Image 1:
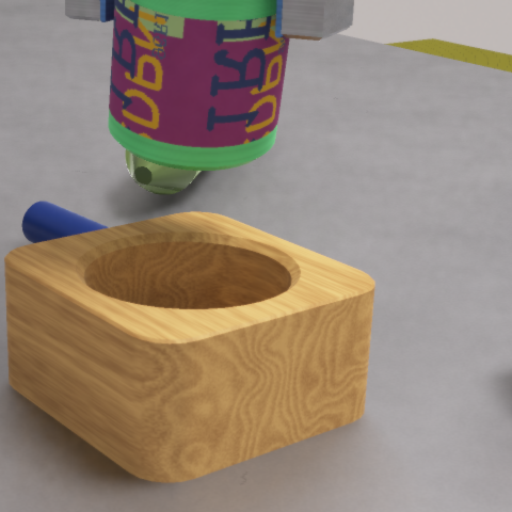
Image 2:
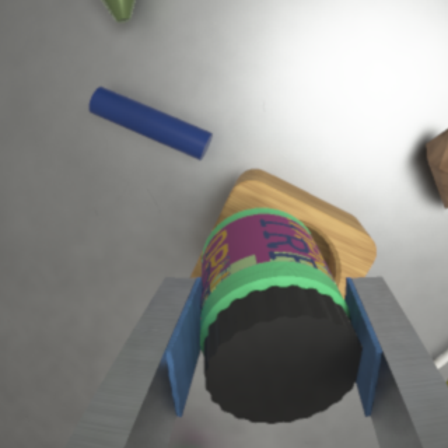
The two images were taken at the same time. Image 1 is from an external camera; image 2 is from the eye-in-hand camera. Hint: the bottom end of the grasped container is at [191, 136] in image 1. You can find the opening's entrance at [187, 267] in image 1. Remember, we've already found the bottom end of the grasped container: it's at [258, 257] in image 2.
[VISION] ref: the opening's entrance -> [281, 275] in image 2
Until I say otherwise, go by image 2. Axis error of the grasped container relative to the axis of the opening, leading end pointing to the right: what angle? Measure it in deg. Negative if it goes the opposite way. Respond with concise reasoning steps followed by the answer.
Leading end at [258, 257]
50 mm back along its center line: [280, 353]
If it were straight, that would be at [251, 332]
The difference has a component of 29.1 px to the right
At about 3.98 px/mm, that's 29.1 / 3.98 = 7.3 mm
Its rear end leans asin(7.3 / 50) = 8° that way, so its leading end points to the left
So: -8
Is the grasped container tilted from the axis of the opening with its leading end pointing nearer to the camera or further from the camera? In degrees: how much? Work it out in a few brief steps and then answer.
Leading end at [258, 257]
50 mm back along its center line: [280, 353]
If it were straight, that would be at [251, 332]
The difference has a component of 23.3 px further from the camera
At about 3.2 px/mm, that's 23.3 / 3.2 = 7.3 mm
Its rear end leans asin(7.3 / 50) = 8° that way, so its leading end points nearer to the camera
So: Nearer, 8°
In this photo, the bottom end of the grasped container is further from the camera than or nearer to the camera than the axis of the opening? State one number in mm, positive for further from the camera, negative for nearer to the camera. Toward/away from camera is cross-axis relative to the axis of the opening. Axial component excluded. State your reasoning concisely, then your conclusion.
Image 2: leading end at [258, 257], opening at [281, 275]
Image 1: leading end at [191, 136], opening at [187, 267]
Let g be the gap along the axis, d the offset away from image 2's camera, and s the offset to the right in image 2
s ≈ -9.2 mm
In image 2 it looks -6.7 mm out along the axis: 0.41 g + 0.91 d + 0.06 s = -6.7
In image 1 it looks 32.5 mm out along the axis: 0.94 g - 0.31 d - 0.15 s = 32.5
Solving: g = 26.9 mm, d = -18.9 mm
So: -18.9
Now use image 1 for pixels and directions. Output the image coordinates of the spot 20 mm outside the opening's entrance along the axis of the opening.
[189, 186]
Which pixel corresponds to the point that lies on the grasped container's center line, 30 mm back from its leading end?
[202, 19]
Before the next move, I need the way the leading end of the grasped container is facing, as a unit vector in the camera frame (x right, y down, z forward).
[-0.06, 0.83, 0.55]
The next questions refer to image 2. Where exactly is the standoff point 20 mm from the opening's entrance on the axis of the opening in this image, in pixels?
[282, 295]
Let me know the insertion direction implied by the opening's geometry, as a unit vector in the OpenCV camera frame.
[0.02, -0.22, 0.98]
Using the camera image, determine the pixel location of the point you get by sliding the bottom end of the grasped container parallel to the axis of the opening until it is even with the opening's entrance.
[261, 234]
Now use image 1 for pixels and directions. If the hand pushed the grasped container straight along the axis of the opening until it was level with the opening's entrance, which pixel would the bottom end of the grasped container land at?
[188, 239]
